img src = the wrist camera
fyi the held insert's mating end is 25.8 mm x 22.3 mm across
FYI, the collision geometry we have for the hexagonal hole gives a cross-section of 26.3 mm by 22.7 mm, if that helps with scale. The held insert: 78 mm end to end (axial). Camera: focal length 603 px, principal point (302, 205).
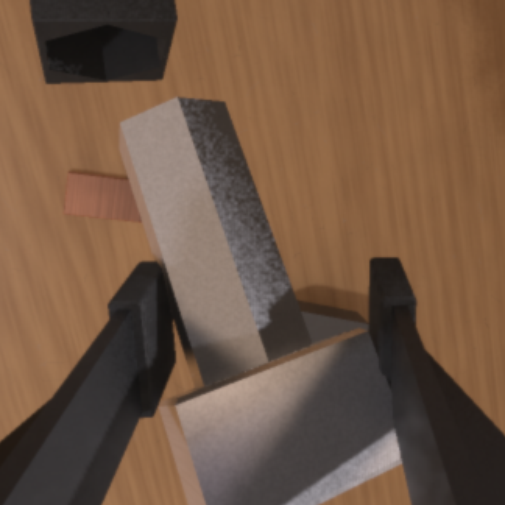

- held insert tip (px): (171, 125)
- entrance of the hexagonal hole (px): (106, 55)
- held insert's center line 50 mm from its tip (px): (246, 348)
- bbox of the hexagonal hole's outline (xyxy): [44, 26, 165, 79]
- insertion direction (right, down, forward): [-0.16, -0.97, 0.16]
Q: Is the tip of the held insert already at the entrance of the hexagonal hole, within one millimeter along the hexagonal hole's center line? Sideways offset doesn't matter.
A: no
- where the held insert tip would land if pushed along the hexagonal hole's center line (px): (163, 64)
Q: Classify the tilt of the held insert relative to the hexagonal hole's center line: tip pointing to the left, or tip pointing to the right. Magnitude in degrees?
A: left, 9.9°
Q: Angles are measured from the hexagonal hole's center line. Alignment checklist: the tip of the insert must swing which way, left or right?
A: right
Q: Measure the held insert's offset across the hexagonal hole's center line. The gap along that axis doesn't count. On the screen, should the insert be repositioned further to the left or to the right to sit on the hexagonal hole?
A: It should be repositioned further to the left.
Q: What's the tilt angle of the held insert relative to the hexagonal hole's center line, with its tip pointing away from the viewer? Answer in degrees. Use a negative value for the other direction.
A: 5.3
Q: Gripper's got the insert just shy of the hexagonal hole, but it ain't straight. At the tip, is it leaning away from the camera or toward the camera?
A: Away
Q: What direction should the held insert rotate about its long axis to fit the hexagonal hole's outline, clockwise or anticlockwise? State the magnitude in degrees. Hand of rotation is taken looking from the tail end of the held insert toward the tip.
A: anticlockwise, 0.4°
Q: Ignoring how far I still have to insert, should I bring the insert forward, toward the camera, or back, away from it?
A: I should bring it forward.
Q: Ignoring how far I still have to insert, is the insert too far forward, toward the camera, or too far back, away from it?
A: It's too far back.
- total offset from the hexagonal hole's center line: 13 mm
